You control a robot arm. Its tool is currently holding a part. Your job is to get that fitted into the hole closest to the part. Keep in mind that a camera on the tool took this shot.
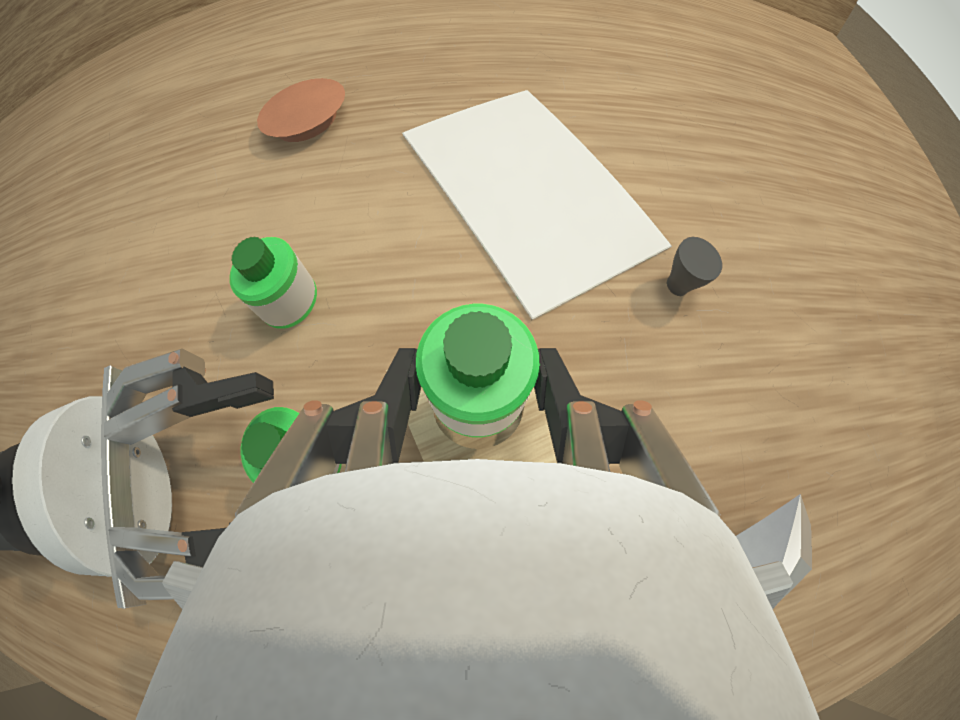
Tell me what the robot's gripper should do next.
It's lined up and straight, so slide it straight in.
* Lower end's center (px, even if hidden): (477, 390)
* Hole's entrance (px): (478, 402)
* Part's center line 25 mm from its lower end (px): (477, 371)
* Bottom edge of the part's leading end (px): (477, 432)
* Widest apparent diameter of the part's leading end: 85 px
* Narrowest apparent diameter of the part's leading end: 82 px
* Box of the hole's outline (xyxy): [432, 359, 524, 448]
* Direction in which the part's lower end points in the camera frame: [0.00, 0.30, 0.95]
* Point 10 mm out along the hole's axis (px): (478, 397)
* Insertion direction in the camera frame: [0.00, 0.30, 0.95]

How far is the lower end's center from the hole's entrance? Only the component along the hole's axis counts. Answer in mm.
Hard to tell from nearly end-on: about 8 to 27 mm. A look from the side would settle it.
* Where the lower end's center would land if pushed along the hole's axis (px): (477, 402)
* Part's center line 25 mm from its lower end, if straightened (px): (477, 371)
